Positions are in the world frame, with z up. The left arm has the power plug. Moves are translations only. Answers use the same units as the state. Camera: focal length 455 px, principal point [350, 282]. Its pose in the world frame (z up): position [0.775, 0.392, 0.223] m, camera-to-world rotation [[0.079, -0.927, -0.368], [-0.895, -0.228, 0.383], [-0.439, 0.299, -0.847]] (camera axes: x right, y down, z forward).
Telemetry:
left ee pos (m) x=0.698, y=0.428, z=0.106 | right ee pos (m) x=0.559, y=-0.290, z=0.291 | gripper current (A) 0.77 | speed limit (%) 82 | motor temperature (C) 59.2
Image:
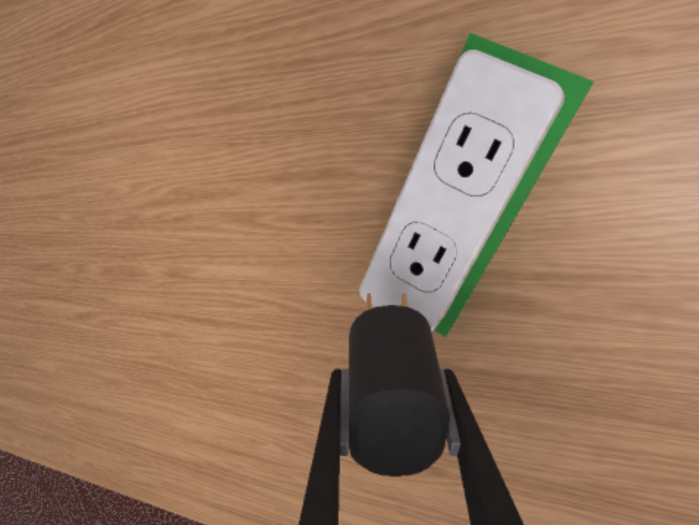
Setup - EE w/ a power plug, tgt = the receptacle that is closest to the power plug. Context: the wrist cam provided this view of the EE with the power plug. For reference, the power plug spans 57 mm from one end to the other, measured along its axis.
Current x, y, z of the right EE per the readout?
x=0.559, y=-0.290, z=0.291
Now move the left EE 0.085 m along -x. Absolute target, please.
x=0.613, y=0.428, z=0.106
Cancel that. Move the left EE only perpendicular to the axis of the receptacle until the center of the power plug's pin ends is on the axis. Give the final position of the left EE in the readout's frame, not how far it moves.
x=0.707, y=0.429, z=0.106
